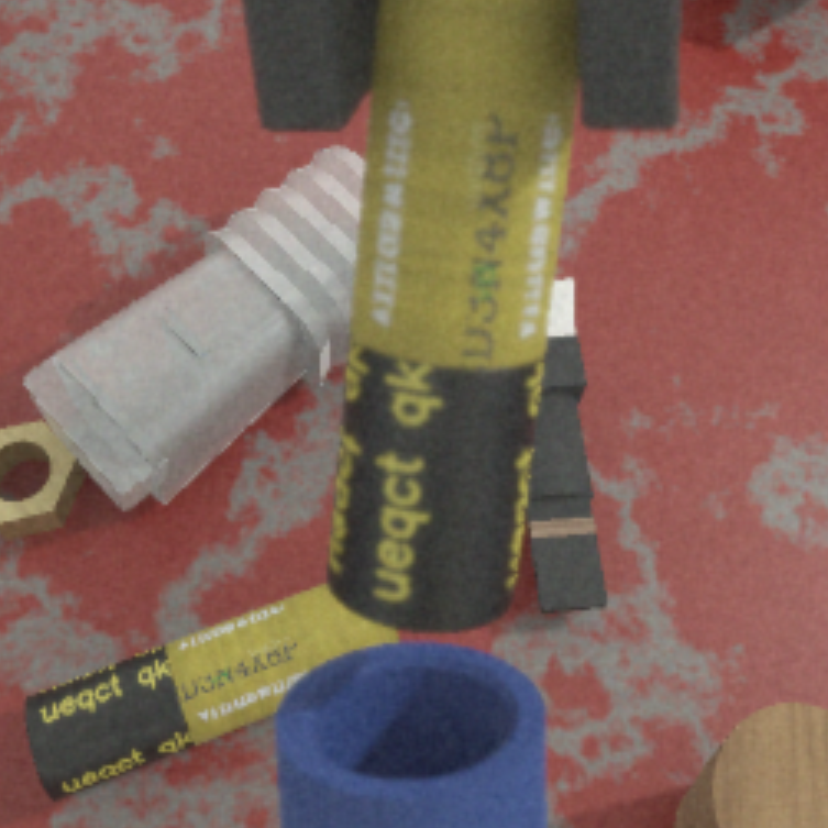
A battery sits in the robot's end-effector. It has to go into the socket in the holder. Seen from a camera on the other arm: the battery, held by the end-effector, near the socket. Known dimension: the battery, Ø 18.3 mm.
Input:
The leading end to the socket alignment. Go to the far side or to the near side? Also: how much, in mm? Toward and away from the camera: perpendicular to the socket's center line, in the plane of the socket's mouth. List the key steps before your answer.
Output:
Leading end at [419, 588], socket at [410, 711]
Gap along the axis ≈ 10.3 mm
Pushed straight in, it lands at [422, 683]
Its miss has a component of 27.3 px to the far side
Scale that way ≈ 5.82 px/mm
Offset = 27.3 / 5.82 = 4.7 mm
So: Near side, 4.7 mm

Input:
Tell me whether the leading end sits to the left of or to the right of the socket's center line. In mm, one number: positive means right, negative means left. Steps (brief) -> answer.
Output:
Leading end at [419, 588], socket at [410, 711]
Gap along the axis ≈ 10.3 mm
Pushed straight in, it lands at [422, 683]
Its miss has a component of 12.9 px right
Scale that way ≈ 10.3 px/mm
Offset = 12.9 / 10.3 = 1.3 mm
So: 1.3

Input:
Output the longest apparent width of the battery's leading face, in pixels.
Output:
187 px

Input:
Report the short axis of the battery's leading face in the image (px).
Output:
89 px

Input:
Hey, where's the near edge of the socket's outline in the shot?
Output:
[411, 774]

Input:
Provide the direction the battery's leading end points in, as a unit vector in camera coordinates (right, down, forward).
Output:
[-0.10, 0.97, 0.20]

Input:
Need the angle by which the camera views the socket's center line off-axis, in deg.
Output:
57°

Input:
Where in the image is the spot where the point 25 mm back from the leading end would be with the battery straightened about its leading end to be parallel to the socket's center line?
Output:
[412, 340]
